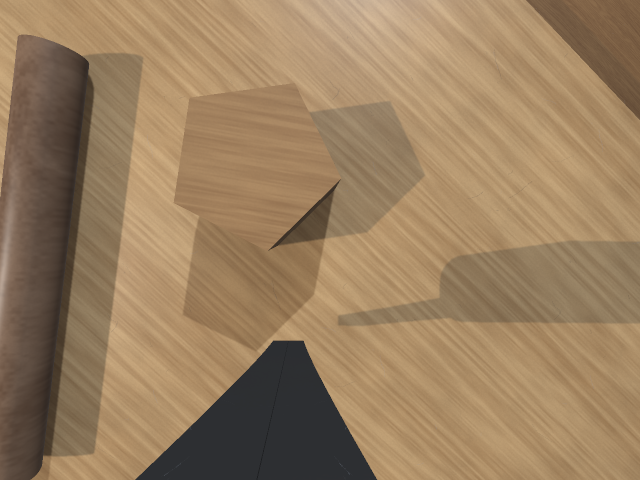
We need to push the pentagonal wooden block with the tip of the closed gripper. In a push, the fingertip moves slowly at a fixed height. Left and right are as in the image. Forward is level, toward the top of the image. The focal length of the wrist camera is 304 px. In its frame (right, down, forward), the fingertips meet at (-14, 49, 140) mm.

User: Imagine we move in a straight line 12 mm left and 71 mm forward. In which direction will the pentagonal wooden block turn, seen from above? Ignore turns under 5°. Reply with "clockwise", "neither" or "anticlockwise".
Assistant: neither
